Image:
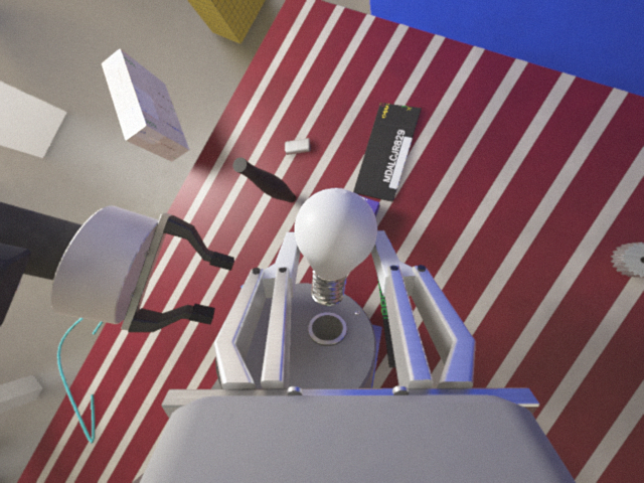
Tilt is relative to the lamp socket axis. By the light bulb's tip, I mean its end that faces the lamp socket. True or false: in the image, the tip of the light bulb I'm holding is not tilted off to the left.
False
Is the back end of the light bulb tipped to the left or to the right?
right
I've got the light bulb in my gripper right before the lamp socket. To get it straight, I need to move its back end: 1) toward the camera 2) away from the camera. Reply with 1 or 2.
1
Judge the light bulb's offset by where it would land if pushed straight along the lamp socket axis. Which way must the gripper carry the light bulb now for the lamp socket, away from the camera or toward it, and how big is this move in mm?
Toward the camera, 4.1 mm.
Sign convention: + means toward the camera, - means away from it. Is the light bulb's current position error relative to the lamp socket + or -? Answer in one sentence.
The error is -.
